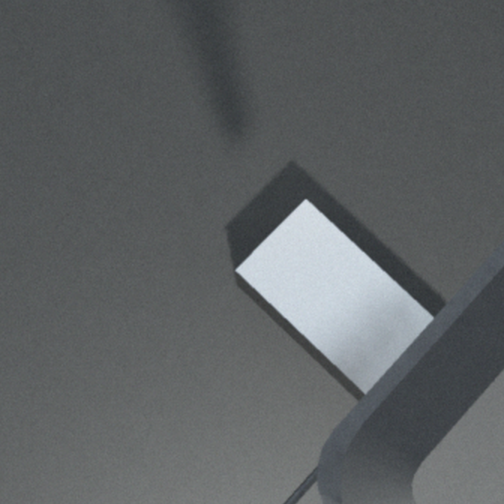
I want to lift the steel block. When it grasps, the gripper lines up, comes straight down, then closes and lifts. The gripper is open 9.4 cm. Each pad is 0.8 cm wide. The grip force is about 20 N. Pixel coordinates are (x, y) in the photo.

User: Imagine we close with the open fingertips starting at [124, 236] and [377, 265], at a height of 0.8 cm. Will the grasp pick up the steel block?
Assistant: No.
